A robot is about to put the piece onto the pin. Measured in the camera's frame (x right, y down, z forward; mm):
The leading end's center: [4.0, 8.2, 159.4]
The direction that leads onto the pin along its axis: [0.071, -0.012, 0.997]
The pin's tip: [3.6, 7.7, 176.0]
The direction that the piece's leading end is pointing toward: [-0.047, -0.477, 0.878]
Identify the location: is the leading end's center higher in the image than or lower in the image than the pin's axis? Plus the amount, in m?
0.0002 m lower
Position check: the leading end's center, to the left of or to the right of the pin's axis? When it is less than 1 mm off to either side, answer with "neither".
Right
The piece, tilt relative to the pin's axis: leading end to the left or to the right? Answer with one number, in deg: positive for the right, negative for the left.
-6
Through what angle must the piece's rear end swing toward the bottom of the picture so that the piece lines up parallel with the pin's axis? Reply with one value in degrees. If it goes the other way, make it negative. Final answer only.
-28
